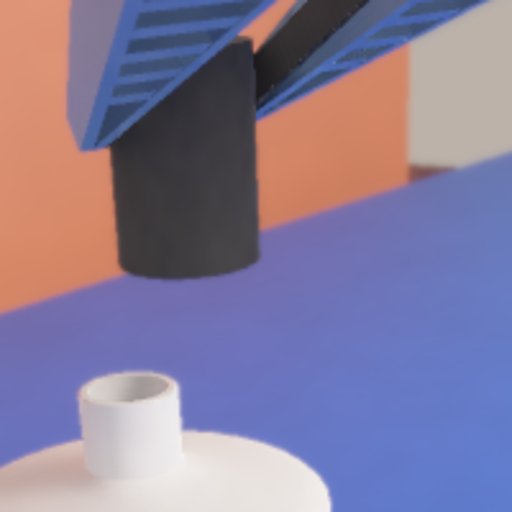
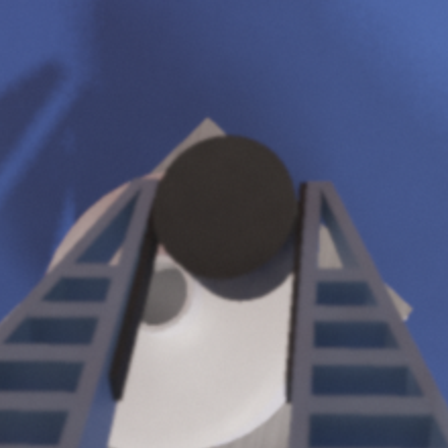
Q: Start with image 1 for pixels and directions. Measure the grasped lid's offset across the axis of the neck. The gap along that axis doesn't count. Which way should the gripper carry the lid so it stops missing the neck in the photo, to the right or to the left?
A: It should carry it to the left.

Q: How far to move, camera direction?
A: 13.7 mm toward the camera.
